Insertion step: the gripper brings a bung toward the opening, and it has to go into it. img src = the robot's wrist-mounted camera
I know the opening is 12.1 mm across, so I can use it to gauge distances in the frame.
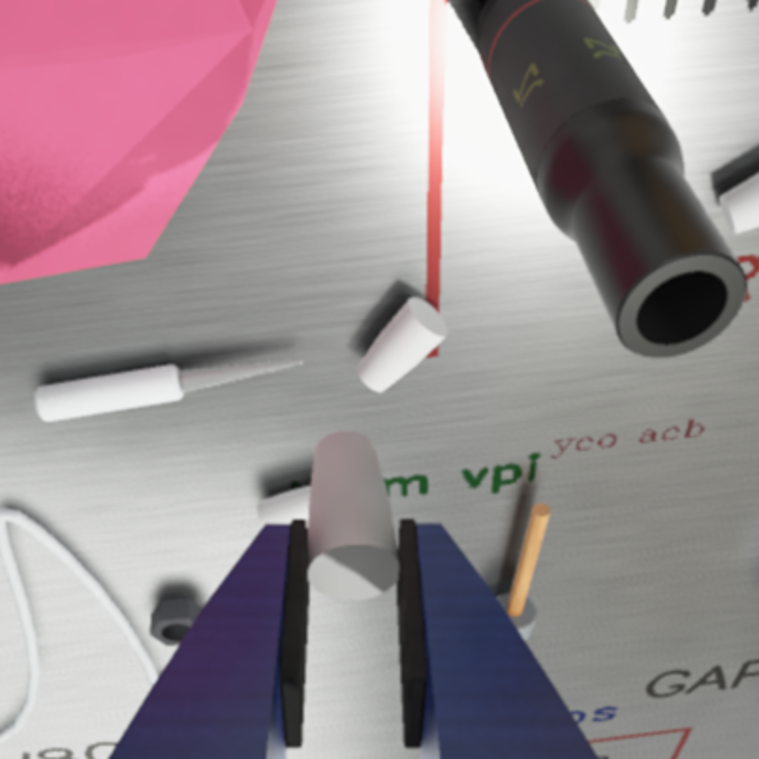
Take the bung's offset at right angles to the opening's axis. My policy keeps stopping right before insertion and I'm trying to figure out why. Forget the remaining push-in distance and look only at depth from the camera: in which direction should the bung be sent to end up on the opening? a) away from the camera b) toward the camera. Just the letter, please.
b
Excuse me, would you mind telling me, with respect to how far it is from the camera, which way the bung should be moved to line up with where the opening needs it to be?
Nearer the camera
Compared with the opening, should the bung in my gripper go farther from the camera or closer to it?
It should go closer to the camera.
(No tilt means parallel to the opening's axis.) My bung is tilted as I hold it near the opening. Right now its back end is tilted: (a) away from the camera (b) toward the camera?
b
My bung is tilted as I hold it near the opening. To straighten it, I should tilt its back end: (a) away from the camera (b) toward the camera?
a
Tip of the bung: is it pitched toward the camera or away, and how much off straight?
Away, 2°
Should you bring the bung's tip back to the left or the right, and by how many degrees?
The left, 2°
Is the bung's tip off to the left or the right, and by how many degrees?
The right, 2°
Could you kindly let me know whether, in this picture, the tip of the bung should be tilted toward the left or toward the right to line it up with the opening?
The tip should be tilted toward the left.
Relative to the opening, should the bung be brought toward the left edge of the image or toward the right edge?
It should be brought toward the right edge.
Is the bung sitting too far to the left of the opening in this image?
Yes
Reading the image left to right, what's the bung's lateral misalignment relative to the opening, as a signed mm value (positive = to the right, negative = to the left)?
-49.8 mm
